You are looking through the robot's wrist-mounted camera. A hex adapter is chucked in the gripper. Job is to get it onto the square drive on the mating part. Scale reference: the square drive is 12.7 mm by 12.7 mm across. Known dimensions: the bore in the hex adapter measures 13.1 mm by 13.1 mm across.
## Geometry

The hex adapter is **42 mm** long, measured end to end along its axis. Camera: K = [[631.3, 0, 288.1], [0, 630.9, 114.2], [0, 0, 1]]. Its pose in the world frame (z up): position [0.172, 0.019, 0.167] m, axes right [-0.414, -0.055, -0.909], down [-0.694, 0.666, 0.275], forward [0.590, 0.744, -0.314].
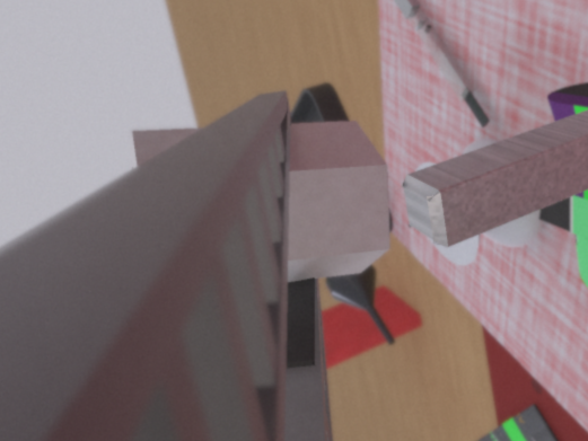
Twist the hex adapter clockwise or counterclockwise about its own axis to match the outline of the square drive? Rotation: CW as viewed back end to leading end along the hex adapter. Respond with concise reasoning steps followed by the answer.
Across its leading end, its midline runs from (348, 246) to (372, 141)
Matched to the square drive, that would run from (356, 258) to (362, 132)
So it's rolled about 19° clockwise
=> Counterclockwise
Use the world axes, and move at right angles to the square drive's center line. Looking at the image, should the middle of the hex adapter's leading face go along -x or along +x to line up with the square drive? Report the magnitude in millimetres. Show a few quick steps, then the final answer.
Move down in the image ≈ 6.9 mm, along [-0.89, 0.45, 0.00]
Move farther from the camera ≈ 5.9 mm, along [0.45, 0.89, 0.00]
x: 6.9 × -0.89 + 5.9 × 0.45 = -3.5 mm
=> -x, 3.5 mm
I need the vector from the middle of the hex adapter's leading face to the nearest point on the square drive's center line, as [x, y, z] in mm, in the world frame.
[-3.5, 8.4, 0.0]
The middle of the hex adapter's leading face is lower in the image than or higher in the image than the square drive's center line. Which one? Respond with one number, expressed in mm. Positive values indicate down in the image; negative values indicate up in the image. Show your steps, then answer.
Leading end at (359, 196), square drive at (417, 213)
Gap along the axis ≈ 13.0 mm
Pushed straight on, it lands at (417, 176)
Its miss has a component of 35.0 px up in the image
Scale that way ≈ 5.06 px/mm
Offset = 35.0 / 5.06 = 6.9 mm
=> -6.9
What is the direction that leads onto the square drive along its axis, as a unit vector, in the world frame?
[0.00, 0.00, -1.00]
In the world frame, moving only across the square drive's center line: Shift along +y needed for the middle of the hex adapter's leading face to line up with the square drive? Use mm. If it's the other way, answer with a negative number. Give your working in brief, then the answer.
Move down in the image ≈ 6.9 mm, along [-0.89, 0.45, 0.00]
Move farther from the camera ≈ 5.9 mm, along [0.45, 0.89, 0.00]
y: 6.9 × 0.45 + 5.9 × 0.89 = 8.4 mm
=> 8.4
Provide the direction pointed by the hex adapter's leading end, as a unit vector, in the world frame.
[-0.19, 0.15, -0.97]
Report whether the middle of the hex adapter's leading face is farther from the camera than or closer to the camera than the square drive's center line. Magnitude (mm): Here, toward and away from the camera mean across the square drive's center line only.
Closer, 5.9 mm
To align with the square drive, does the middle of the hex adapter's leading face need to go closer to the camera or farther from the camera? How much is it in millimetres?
Farther, 5.9 mm
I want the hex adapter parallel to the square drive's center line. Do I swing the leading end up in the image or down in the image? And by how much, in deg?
Up, 14°
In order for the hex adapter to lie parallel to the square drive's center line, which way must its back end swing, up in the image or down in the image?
Down
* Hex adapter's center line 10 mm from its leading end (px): (310, 201)
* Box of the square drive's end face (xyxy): [400, 182, 436, 245]
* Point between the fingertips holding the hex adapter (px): (290, 187)
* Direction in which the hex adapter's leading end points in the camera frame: [0.95, -0.04, 0.30]
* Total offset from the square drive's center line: 9.1 mm
